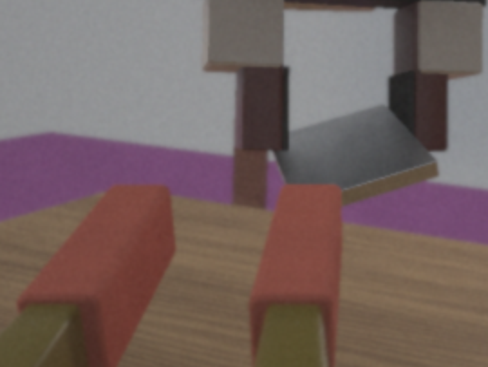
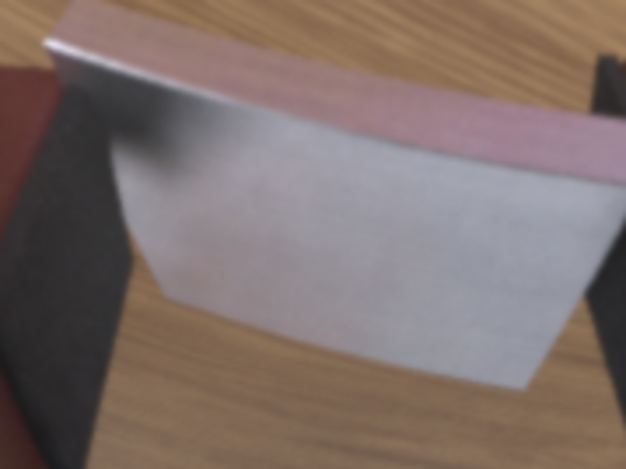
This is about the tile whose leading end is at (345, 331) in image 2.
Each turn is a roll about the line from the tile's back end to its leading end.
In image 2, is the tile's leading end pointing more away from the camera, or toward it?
Away
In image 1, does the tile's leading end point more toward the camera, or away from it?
Toward
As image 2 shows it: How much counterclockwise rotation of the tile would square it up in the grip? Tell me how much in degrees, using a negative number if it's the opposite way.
18
